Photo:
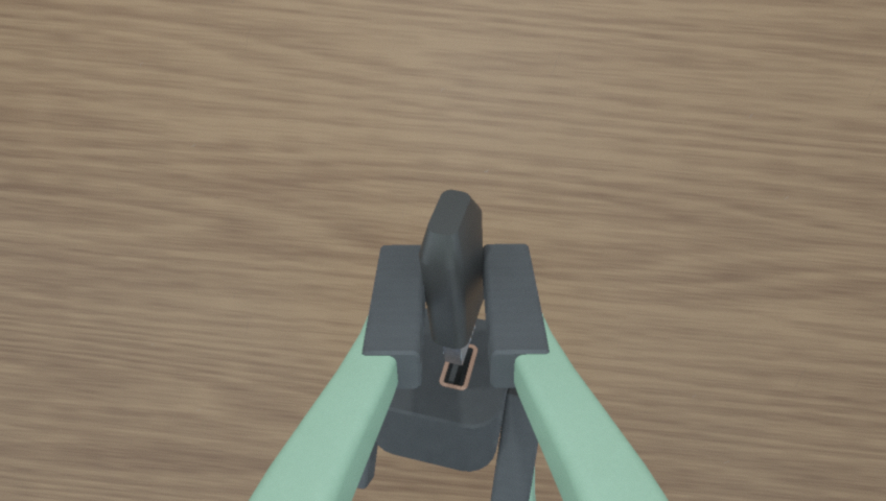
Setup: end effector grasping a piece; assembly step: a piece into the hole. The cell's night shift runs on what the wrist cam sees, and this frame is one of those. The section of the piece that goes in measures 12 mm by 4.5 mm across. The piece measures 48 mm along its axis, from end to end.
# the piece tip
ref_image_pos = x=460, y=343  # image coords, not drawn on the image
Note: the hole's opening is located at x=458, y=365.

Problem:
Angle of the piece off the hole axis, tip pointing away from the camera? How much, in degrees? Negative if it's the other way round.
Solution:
+10
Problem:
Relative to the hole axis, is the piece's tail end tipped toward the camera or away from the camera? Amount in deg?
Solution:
toward, 10°
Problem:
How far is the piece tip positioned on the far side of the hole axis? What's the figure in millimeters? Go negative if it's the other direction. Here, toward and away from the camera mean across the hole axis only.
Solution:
0
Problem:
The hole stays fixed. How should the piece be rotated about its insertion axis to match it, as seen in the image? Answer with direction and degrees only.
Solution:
counterclockwise 4 degrees
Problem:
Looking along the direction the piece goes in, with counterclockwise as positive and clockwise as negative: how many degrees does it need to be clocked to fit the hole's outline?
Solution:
4°
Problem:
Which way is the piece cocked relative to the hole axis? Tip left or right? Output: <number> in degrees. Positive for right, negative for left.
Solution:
+4
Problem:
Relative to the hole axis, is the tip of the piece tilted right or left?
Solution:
right
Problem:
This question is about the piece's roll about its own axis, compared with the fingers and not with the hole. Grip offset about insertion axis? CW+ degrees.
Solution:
+18°
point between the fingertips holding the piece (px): x=454, y=260
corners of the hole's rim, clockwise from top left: x=454, y=344, x=474, y=348, x=463, y=387, x=442, y=382
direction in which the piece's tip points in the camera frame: [0.06, 0.63, 0.78]
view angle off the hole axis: 38°
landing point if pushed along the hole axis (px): x=459, y=365
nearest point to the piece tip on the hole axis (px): x=459, y=342
